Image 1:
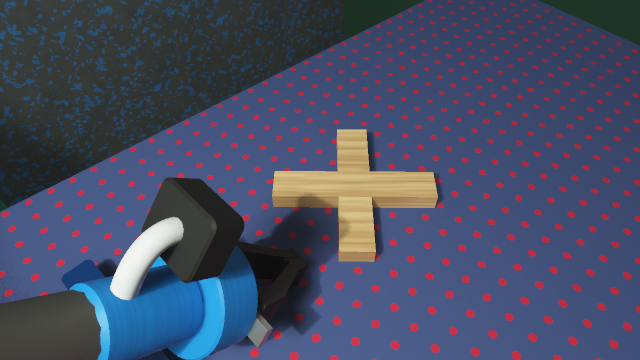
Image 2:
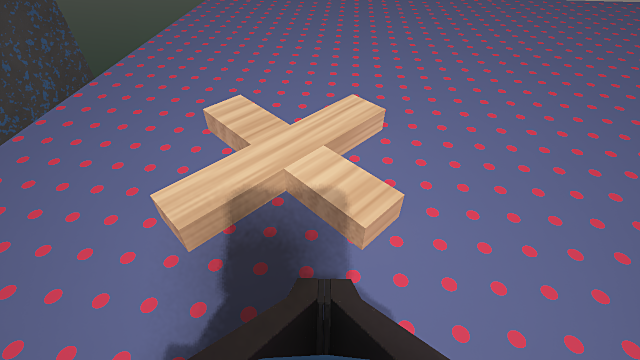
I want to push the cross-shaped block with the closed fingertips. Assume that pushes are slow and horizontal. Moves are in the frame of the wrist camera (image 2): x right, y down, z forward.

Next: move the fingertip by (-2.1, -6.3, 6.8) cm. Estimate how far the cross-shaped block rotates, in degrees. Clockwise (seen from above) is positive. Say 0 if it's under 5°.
0

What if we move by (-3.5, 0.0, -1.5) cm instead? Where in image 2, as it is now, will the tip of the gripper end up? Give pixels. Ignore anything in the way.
(217, 326)

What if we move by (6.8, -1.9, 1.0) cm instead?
(489, 252)

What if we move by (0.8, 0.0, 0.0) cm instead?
(345, 308)

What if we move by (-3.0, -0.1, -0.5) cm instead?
(240, 312)

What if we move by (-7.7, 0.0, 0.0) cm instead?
(119, 308)

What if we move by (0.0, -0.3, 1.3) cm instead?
(323, 288)
